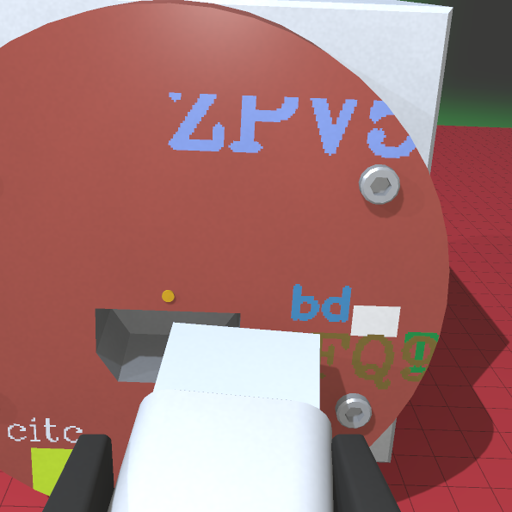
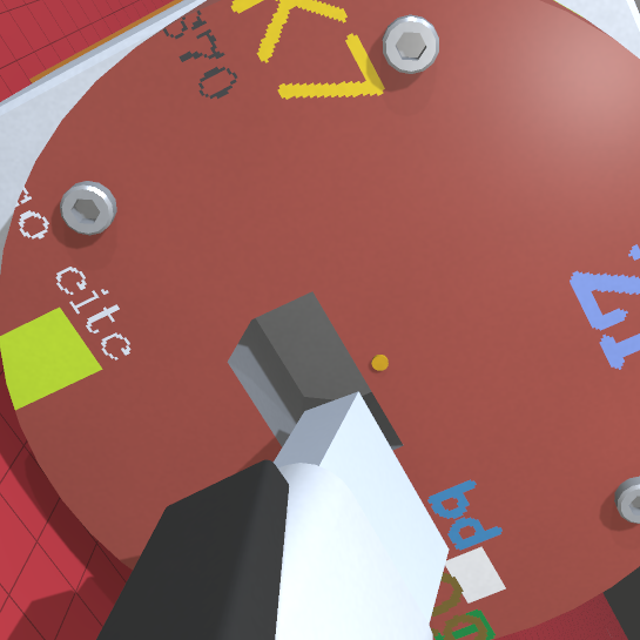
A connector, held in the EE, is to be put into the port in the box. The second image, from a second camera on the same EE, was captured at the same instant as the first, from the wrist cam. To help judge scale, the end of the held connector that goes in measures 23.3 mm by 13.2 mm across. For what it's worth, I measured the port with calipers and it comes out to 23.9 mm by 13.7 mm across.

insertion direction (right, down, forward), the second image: [0.02, -0.33, 0.95]
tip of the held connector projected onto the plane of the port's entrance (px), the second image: (360, 472)
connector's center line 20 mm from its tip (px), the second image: (306, 603)
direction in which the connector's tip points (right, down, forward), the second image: [0.27, -0.30, 0.91]
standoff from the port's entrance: 3 mm
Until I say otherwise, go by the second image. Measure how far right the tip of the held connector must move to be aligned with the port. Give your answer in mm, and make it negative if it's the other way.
-7
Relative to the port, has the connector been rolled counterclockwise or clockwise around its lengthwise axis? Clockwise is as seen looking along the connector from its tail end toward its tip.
counterclockwise
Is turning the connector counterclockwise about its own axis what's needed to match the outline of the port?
no
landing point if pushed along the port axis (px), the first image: (245, 349)
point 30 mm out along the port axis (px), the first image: (148, 479)
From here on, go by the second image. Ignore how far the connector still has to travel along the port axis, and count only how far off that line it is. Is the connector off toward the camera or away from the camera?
away from the camera
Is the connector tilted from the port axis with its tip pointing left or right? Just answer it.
right
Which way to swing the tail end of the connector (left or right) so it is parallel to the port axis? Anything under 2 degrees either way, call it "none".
right
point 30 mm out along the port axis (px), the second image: (283, 574)
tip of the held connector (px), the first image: (245, 357)
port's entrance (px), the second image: (309, 393)
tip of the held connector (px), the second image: (359, 485)
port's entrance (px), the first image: (167, 347)
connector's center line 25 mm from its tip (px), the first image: (226, 496)
